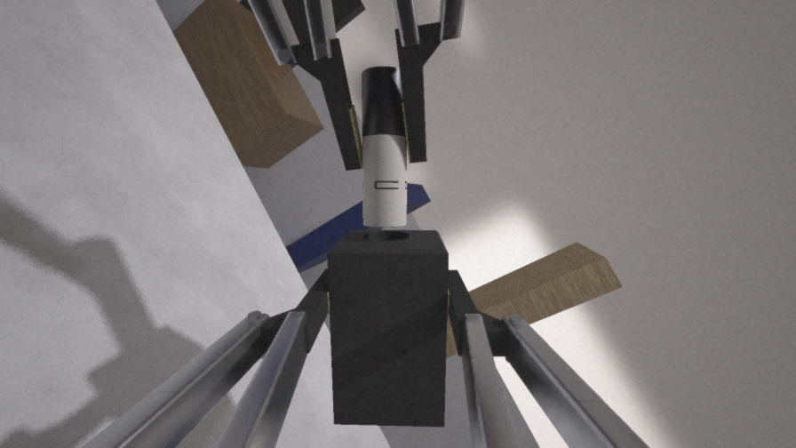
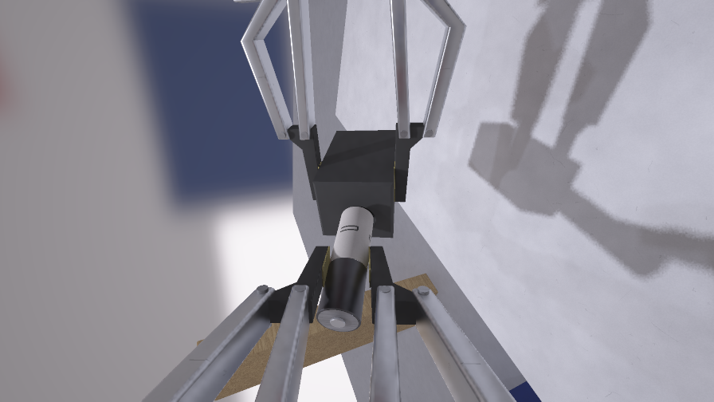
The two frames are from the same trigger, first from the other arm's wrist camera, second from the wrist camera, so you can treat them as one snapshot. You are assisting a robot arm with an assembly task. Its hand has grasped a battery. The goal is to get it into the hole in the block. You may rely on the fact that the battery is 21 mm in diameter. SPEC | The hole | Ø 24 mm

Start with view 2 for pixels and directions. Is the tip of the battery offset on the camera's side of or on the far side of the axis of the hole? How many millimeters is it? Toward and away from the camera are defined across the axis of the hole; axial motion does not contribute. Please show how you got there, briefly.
View 2: tip at (357, 218), hole at (358, 220)
View 1: tip at (384, 225), hole at (387, 235)
Let g be the gap along the axis, d the offset away from view 2's camera, and s the offset to the right in view 2
s ≈ -0.9 mm
In view 2 it looks -0.8 mm out along the axis: 0.65 g + 0.76 d = -0.8
In view 1 it looks 5.0 mm out along the axis: 0.98 g + 0.19 d + 0.06 s = 5.0
Solving: g = 6.4 mm, d = -6.5 mm
Final answer: camera's side, 6.5 mm

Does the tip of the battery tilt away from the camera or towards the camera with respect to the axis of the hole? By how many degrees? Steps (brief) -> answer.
Tip at (357, 218)
50 mm back along its center line: (345, 284)
If it were straight, that would be at (344, 281)
The difference has a component of 2.8 px away from the camera
At about 1.22 px/mm, that's 2.8 / 1.22 = 2.3 mm
Its tail end leans asin(2.3 / 50) = 3° that way, so its tip points towards the camera
Final answer: towards, 3 deg
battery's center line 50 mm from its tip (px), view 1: (384, 118)
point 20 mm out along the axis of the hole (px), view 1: (386, 196)
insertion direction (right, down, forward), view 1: [0.00, 0.99, 0.17]
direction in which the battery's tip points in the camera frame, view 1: [0.00, 0.99, 0.12]
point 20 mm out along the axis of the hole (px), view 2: (354, 240)
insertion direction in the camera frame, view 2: [0.13, -0.59, 0.80]
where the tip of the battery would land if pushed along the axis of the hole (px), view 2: (358, 212)
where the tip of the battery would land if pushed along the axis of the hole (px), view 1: (385, 238)
